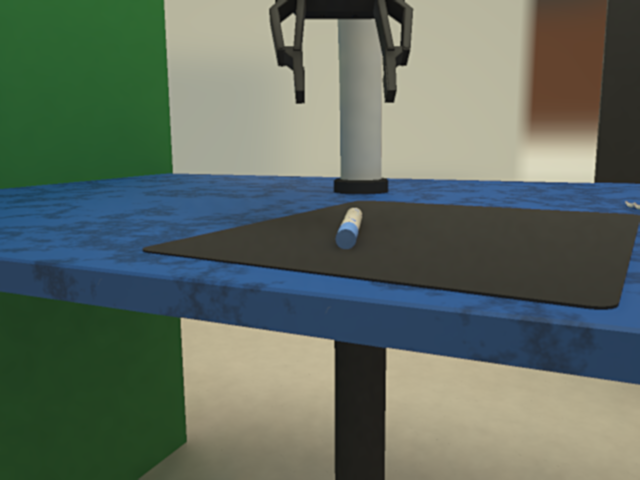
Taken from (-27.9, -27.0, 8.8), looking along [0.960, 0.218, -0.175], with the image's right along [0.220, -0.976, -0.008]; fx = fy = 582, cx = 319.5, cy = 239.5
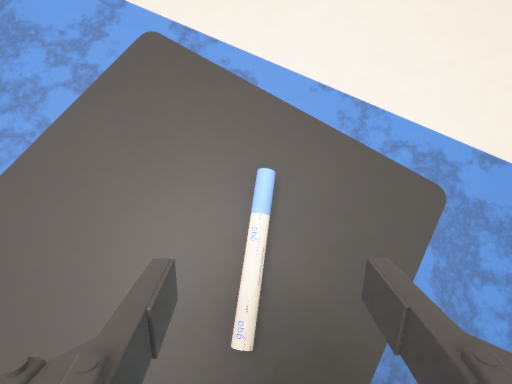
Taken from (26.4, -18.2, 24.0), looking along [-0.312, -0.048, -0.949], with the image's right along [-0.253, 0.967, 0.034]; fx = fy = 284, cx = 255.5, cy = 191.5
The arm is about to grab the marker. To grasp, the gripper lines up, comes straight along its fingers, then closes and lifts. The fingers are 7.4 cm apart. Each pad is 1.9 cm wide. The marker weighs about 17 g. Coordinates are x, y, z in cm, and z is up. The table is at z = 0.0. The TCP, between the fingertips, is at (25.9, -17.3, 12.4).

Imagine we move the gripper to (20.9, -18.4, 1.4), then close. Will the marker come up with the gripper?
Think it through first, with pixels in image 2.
Open fingertips: (216, 216) and (306, 216)
Their height above the table: 1.4 cm
Way in: clear.
The fingers overlap it by 0.9 cm from their tips.
Width at the pads: 1.5 cm
Once gripped, the pads press on it about 15° from head-on.
Weight: about 17 g
Center of mass: (255, 251)
The pads can hold that.
Answer: Yes.
